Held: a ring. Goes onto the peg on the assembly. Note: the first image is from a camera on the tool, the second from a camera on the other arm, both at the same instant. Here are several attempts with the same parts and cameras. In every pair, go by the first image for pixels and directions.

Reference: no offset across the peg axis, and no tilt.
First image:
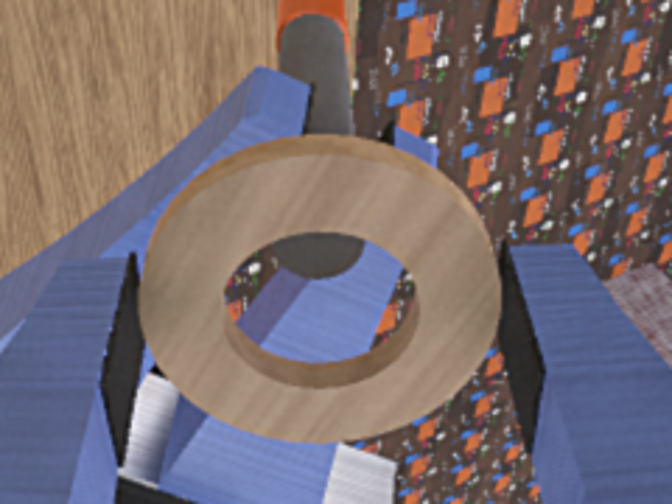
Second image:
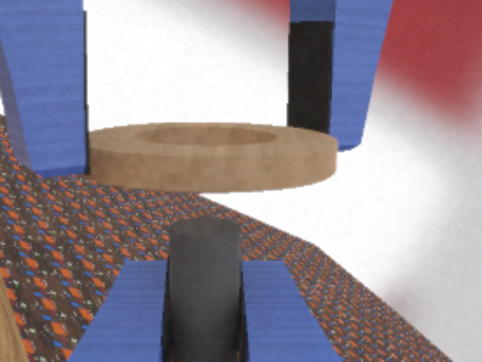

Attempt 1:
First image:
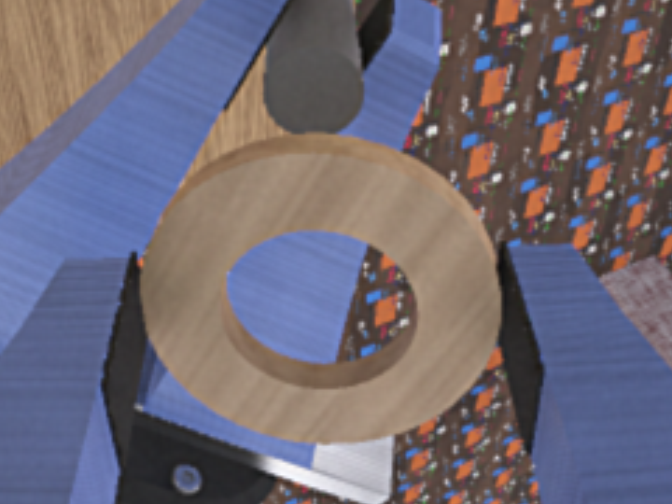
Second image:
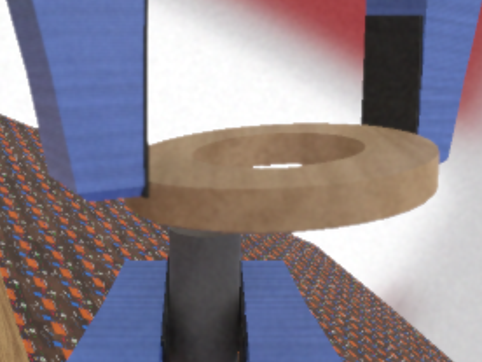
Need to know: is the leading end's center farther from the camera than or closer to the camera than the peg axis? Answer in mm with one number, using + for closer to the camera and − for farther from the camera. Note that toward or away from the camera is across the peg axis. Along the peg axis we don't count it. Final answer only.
-18.3
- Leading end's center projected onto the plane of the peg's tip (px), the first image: (319, 237)
